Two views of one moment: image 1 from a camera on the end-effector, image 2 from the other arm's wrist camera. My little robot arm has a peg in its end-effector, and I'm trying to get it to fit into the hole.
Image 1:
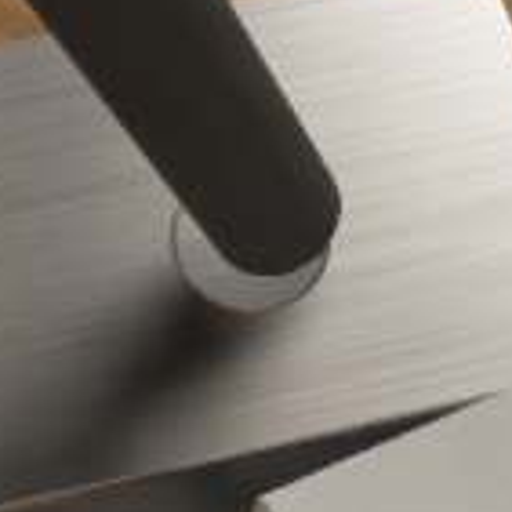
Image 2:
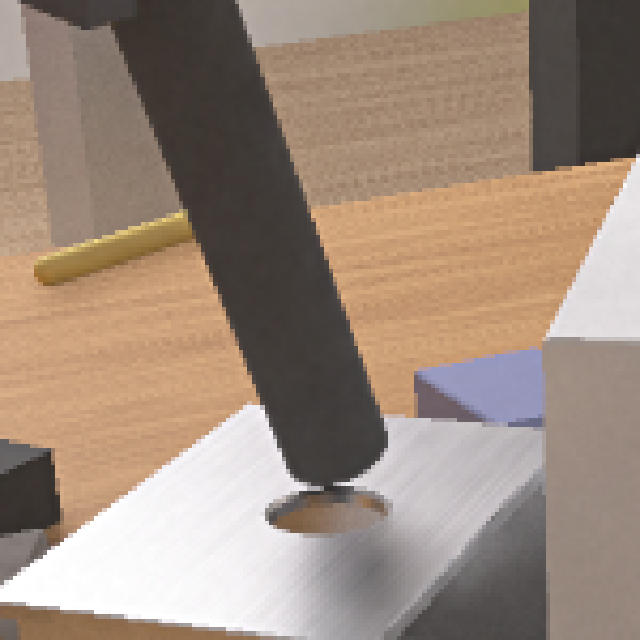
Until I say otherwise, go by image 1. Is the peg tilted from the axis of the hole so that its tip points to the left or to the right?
Right
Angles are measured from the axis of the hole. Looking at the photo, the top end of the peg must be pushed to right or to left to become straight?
right
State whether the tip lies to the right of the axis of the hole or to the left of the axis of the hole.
Right
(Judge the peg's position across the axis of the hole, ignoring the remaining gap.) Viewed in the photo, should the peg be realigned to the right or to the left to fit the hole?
Left
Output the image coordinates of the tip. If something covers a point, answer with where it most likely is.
(275, 214)
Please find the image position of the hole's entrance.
(250, 237)
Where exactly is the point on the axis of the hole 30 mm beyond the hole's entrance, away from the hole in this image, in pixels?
(269, 113)
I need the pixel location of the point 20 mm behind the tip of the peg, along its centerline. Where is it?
(221, 134)
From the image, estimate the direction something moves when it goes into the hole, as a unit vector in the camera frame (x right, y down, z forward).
[0.00, 0.57, 0.82]
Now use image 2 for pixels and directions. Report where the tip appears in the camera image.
(338, 454)
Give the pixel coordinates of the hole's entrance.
(327, 510)
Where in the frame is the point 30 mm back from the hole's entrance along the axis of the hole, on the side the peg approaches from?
(312, 310)
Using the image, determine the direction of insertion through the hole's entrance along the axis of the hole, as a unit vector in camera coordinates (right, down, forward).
[0.07, 0.88, 0.48]
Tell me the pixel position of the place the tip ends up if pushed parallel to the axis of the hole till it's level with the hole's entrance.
(342, 506)
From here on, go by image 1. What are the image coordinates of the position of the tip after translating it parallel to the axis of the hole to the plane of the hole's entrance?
(270, 244)
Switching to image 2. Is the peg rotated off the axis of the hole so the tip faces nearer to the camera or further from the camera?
Further
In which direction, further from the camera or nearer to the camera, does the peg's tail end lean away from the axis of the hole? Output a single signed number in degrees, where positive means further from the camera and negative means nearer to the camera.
-16
